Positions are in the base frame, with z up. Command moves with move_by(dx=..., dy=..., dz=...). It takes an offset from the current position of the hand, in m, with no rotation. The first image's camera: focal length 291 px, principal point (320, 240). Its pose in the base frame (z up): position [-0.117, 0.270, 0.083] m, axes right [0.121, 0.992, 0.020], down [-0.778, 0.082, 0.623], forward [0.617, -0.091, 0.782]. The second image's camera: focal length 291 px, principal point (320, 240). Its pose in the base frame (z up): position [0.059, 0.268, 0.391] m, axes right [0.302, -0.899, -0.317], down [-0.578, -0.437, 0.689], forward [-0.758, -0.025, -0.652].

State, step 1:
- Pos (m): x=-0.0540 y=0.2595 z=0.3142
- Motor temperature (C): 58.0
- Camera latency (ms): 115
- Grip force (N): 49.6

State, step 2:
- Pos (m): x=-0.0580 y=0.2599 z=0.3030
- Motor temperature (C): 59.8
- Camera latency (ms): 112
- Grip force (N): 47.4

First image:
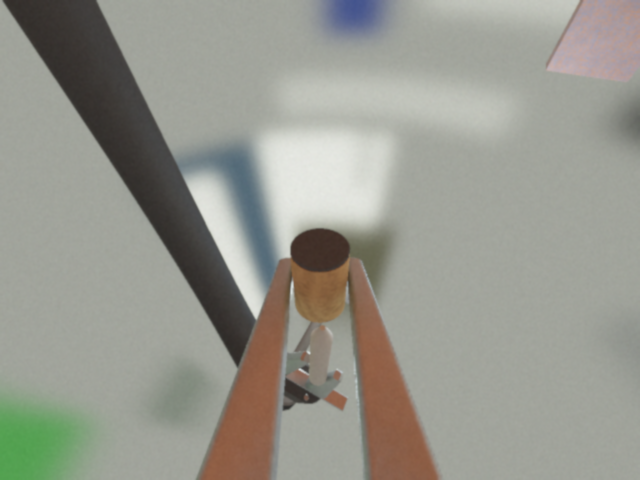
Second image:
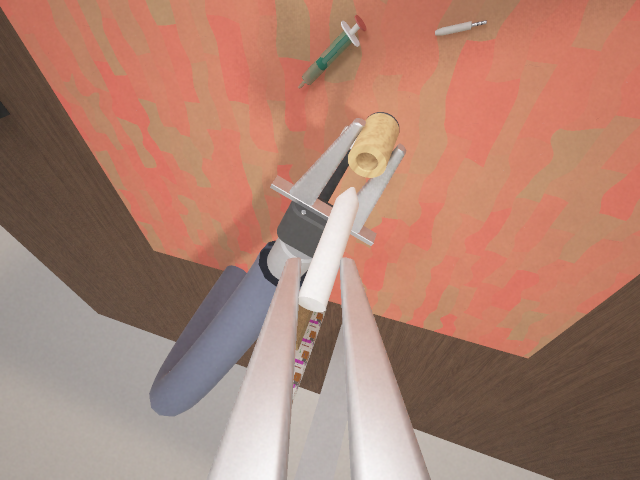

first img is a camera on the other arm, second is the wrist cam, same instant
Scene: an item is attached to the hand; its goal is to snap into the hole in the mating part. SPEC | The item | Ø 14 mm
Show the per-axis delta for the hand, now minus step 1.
x=-0.0040 y=0.0004 z=-0.0112
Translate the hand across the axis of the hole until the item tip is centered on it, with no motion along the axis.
move_by(dx=-0.0010, dy=-0.0015, dz=-0.0002)
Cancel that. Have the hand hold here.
move_by(dx=0.0000, dy=0.0000, dz=0.0000)
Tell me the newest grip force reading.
47.4 N
